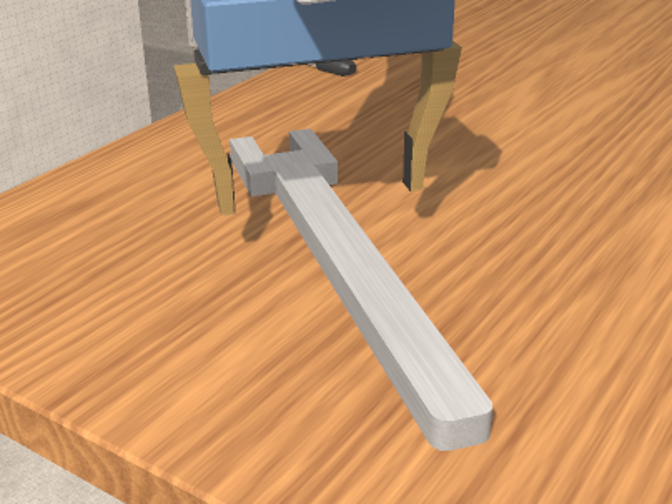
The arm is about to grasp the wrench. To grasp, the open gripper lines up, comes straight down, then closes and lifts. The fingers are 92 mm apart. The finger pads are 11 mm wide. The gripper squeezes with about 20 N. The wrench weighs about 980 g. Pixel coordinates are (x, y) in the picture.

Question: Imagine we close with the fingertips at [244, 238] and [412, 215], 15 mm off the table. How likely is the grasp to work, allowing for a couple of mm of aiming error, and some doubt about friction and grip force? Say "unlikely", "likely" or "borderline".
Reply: borderline
